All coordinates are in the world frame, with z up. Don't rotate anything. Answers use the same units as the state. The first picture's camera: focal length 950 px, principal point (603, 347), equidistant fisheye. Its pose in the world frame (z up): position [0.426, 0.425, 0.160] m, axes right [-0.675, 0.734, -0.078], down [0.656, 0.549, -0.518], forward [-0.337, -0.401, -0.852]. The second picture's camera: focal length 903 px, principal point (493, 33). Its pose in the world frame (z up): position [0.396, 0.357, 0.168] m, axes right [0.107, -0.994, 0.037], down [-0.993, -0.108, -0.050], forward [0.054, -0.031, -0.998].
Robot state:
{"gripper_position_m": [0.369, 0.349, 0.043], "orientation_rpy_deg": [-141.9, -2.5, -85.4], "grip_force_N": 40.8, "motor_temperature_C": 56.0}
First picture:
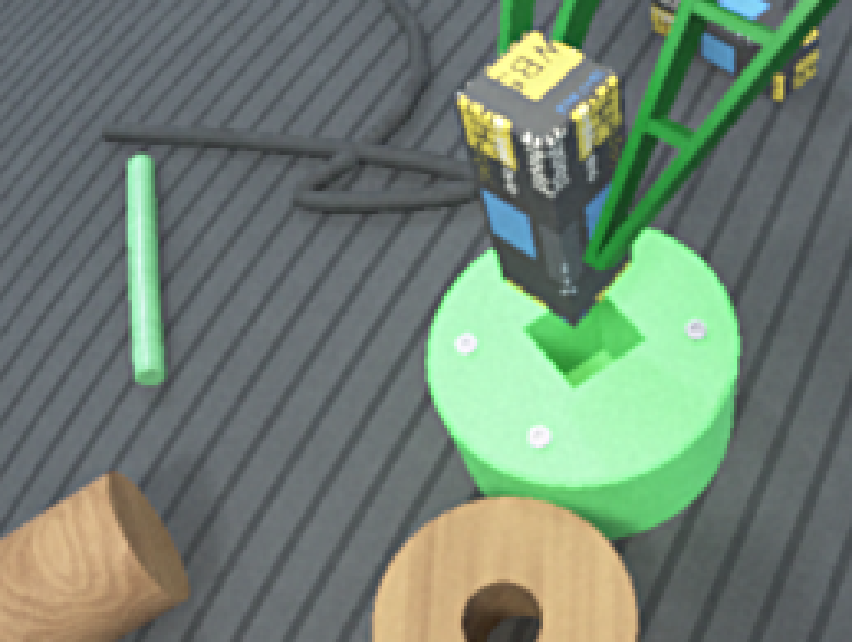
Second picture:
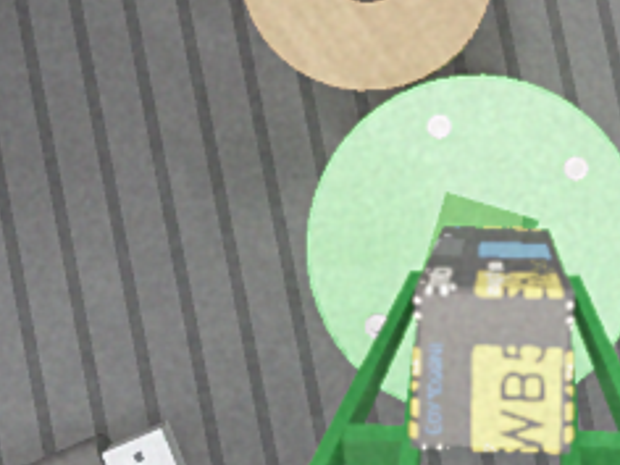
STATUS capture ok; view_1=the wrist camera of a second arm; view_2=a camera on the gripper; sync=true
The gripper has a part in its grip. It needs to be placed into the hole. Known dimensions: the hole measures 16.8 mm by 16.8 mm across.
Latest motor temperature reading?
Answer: 56.0 C

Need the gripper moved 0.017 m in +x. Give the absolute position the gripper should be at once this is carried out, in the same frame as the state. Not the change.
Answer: [0.386, 0.349, 0.043]
